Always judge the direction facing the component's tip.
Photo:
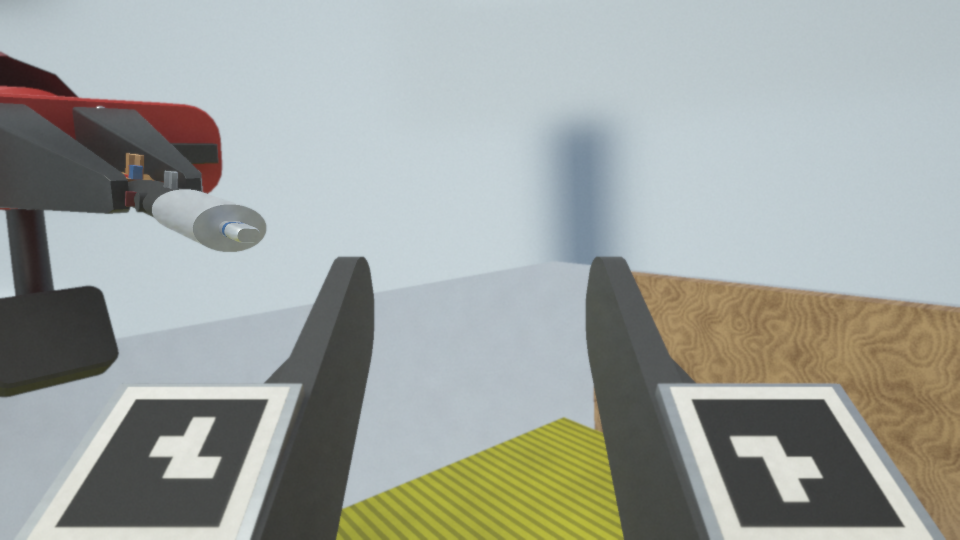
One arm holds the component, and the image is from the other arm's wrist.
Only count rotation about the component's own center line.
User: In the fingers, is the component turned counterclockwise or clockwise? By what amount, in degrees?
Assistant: 7° clockwise
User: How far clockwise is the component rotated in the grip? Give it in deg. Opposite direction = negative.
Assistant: +7
